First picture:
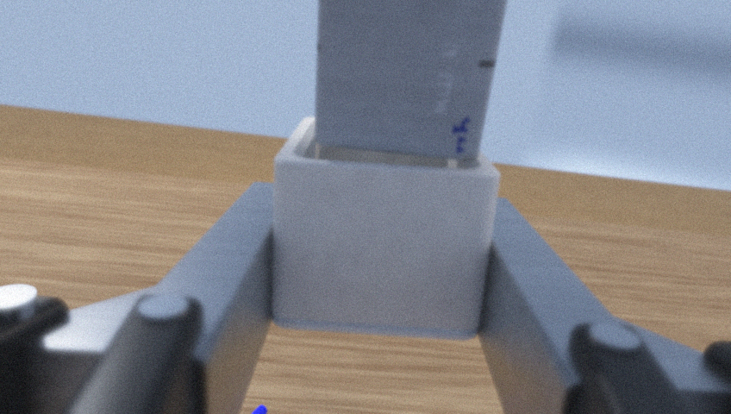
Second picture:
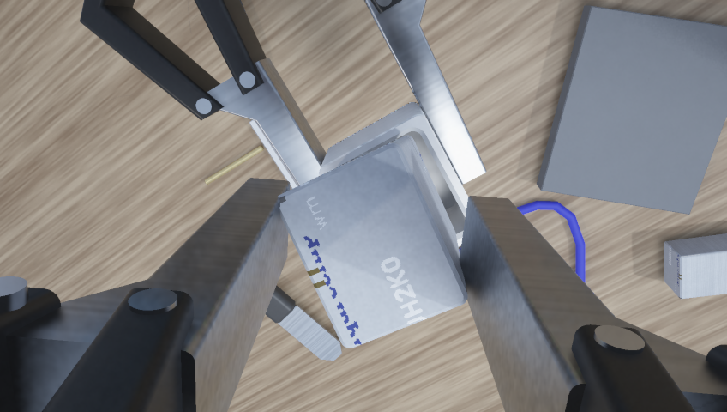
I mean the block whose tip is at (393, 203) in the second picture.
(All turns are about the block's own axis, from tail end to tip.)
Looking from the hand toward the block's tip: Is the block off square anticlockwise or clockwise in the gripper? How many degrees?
29.6° anticlockwise
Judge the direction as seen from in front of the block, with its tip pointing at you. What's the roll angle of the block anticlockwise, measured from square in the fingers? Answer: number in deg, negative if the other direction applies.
-29.6
